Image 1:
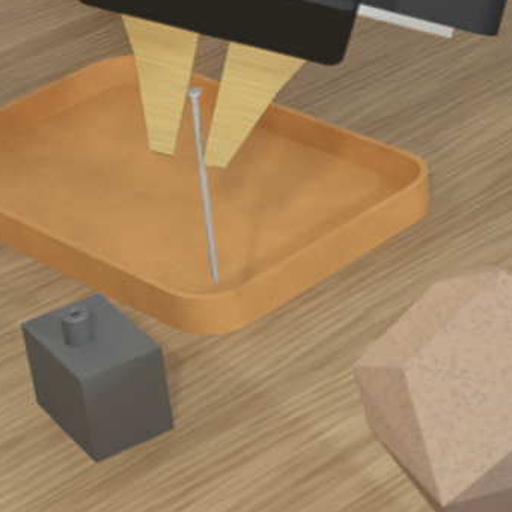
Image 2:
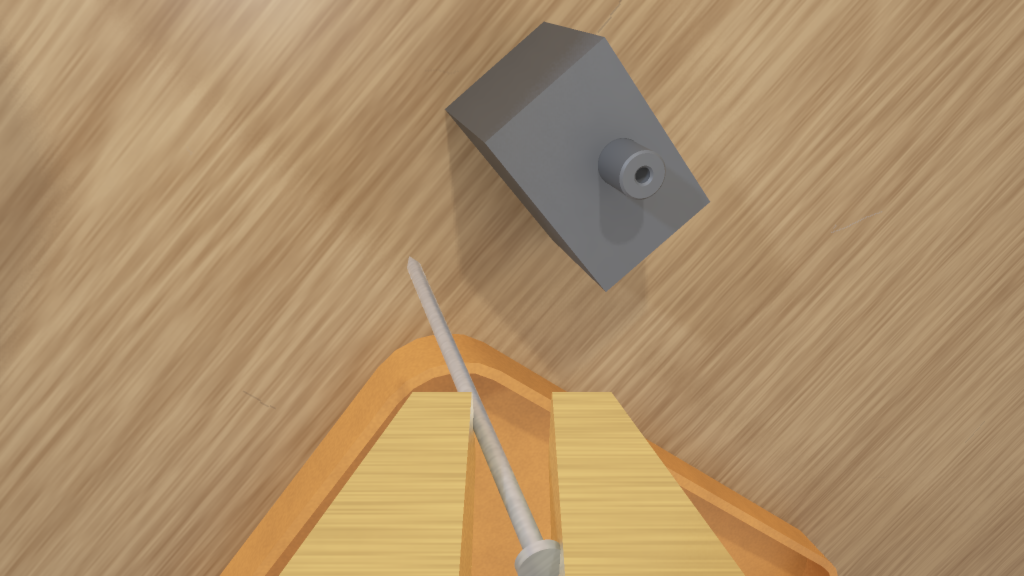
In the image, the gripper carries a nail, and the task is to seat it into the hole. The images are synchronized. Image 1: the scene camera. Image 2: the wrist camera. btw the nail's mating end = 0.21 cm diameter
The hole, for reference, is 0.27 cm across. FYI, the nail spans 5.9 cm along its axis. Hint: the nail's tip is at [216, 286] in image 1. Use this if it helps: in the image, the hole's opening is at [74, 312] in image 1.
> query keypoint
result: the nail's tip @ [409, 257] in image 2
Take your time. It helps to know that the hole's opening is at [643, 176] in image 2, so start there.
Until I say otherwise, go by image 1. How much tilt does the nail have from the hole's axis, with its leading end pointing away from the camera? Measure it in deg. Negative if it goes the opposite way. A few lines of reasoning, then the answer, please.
If it were straight, the nail would be seen about 59° from end-on
It's seen about 65° from end-on
Its tail end leans 65 - 59 = 6° away from the camera, so its leading end points toward the camera
=> -6
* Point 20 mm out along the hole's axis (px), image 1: [63, 252]
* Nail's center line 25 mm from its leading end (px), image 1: [206, 205]
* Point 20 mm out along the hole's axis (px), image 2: [709, 213]
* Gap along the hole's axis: 2.2 mm
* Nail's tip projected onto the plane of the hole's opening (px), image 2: [407, 252]
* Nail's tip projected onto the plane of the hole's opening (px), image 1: [217, 292]
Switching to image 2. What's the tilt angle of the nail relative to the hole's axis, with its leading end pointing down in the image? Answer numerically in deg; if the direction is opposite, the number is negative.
-6
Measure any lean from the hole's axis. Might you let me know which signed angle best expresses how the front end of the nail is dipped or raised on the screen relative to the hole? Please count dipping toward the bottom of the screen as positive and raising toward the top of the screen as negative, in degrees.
-6°
